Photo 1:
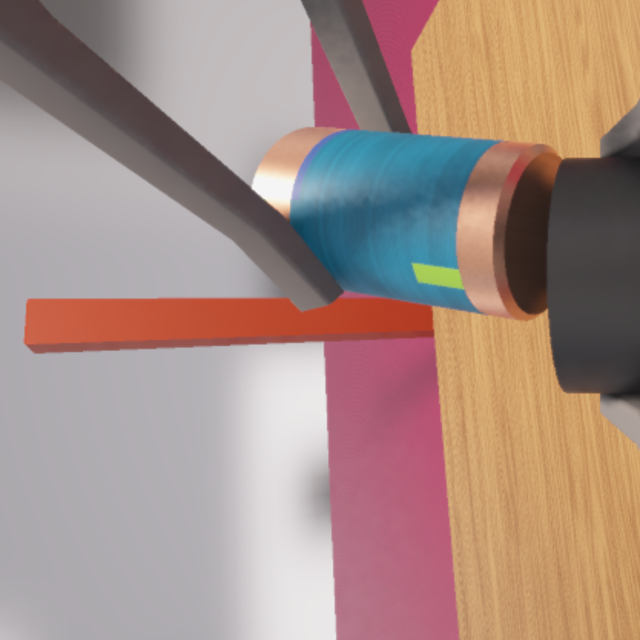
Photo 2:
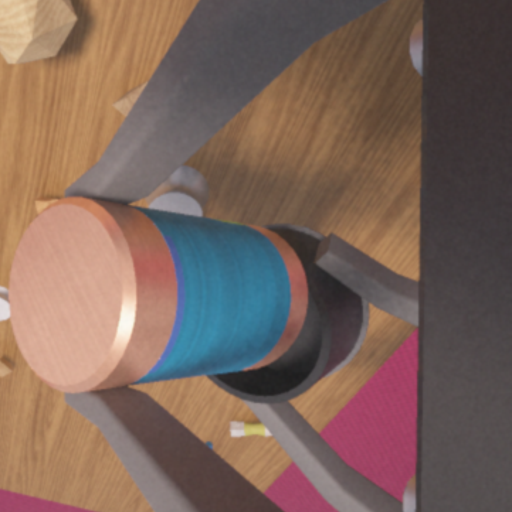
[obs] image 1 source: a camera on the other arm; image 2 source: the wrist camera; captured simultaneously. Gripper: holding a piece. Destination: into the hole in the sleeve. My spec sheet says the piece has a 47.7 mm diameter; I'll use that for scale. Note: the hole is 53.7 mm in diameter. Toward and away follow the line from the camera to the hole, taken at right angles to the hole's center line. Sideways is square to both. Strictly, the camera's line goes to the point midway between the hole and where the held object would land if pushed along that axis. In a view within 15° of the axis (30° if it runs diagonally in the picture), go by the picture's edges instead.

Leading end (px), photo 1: (544, 234)
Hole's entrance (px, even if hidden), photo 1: (569, 275)
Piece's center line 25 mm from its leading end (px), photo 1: (464, 224)
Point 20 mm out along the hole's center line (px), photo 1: (493, 275)
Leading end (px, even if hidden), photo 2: (242, 297)
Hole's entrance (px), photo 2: (246, 325)
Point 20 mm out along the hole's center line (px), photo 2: (214, 342)
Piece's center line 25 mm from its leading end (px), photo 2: (195, 297)
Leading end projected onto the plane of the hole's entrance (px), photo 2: (254, 291)
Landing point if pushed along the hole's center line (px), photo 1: (573, 234)
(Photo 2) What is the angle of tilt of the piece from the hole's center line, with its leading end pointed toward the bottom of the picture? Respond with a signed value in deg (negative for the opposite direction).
15
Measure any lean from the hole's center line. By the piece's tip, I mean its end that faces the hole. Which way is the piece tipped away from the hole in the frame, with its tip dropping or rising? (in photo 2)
dropping
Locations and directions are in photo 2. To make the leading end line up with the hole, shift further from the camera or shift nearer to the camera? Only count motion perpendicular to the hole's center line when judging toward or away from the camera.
Further
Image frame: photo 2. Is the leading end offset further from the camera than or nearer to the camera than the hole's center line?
Nearer
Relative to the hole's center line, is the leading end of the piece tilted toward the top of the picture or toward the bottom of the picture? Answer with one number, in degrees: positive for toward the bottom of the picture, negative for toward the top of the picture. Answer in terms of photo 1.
7
